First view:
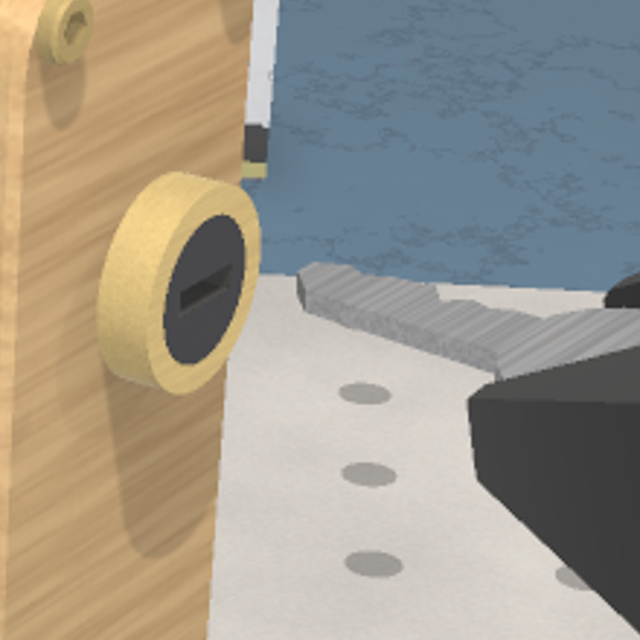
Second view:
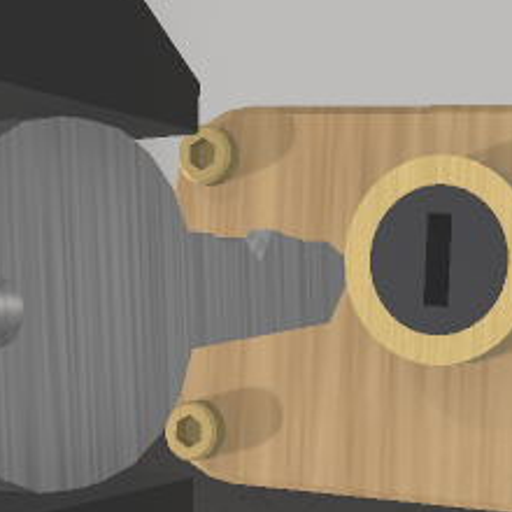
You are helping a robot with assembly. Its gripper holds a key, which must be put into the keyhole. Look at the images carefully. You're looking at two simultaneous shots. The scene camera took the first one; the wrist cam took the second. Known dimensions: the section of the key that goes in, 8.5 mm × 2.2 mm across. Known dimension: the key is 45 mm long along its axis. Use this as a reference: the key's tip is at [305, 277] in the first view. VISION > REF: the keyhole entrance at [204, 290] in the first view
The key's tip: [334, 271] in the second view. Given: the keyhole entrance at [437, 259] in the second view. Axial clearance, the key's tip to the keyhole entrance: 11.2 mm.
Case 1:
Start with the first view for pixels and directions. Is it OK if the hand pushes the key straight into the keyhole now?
Not yet. Swing the key's rear end 2° up in the image and 5° away from the camera, pivoting on its tip. Roll it 2° clockwise, as seen from its rear end. Move the key 4 mm down in the image and 3 mm away from the camera. Then slide it straight in.
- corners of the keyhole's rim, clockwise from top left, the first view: [180, 292], [230, 263], [228, 288], [178, 317]
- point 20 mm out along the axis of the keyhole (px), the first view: [395, 343]
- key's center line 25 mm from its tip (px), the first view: [545, 354]
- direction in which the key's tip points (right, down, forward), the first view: [-0.73, -0.33, 0.60]
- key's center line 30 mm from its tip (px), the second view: [103, 298]
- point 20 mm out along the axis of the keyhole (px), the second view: [332, 250]
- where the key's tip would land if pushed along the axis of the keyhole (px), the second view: [392, 275]
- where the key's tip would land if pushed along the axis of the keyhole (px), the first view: [198, 248]
